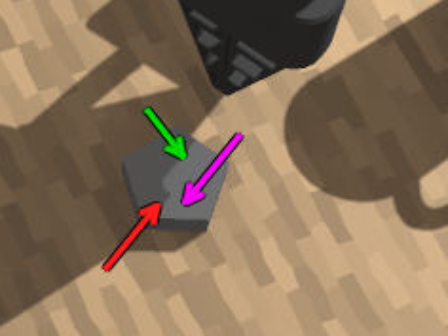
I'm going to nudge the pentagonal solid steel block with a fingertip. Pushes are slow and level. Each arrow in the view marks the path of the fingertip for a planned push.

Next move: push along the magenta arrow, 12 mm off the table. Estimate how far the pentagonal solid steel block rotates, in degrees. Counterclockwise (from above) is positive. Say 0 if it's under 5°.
-30
